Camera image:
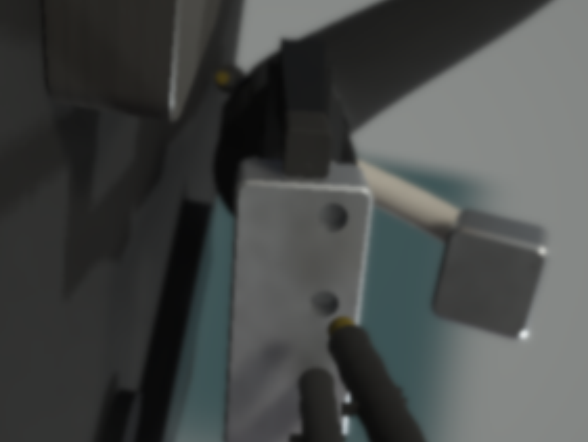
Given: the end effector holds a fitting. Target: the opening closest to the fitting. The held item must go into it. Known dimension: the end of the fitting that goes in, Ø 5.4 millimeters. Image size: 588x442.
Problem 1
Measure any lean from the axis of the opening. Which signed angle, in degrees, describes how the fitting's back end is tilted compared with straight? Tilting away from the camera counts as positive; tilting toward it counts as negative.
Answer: +2°
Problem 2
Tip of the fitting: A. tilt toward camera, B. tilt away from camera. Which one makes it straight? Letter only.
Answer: B
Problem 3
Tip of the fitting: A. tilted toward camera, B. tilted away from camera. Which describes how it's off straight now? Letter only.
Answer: A
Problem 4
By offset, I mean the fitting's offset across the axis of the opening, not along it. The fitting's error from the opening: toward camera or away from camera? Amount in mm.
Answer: Toward camera, 1.7 mm.
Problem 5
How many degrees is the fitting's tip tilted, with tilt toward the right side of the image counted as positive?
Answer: -9°
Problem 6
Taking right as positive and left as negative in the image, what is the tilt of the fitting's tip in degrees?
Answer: -9°
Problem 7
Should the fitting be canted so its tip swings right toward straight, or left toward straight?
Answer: Right
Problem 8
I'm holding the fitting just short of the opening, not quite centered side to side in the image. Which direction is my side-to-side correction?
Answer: Leftward.
